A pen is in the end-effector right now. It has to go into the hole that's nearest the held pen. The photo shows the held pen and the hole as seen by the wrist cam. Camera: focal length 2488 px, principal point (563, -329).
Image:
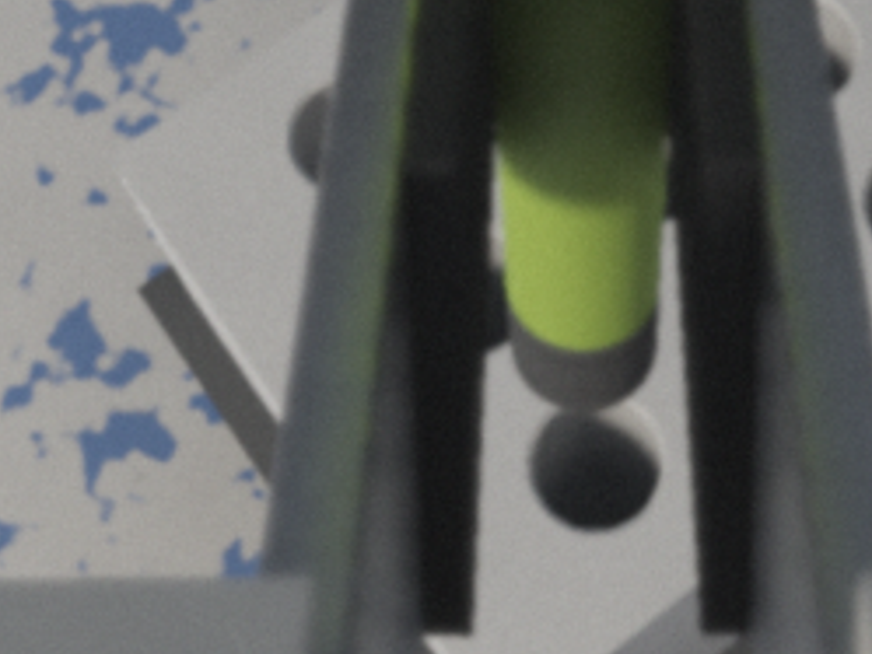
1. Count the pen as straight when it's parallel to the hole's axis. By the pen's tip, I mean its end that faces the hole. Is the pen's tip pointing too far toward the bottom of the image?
Yes

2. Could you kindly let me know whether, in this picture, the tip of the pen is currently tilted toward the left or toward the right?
The tip is tilted toward the left.

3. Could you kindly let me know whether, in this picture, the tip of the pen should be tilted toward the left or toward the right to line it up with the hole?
The tip should be tilted toward the right.

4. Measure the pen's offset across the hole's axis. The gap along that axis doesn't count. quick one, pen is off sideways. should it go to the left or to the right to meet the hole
to the left

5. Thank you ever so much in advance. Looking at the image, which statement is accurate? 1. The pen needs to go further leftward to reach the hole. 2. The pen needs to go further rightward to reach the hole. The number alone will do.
1

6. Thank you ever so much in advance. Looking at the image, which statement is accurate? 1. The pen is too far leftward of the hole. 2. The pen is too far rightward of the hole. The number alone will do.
2

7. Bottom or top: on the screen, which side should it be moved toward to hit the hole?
top

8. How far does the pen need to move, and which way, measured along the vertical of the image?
2.1 mm toward the top

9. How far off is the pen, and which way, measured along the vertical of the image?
2.1 mm toward the bottom
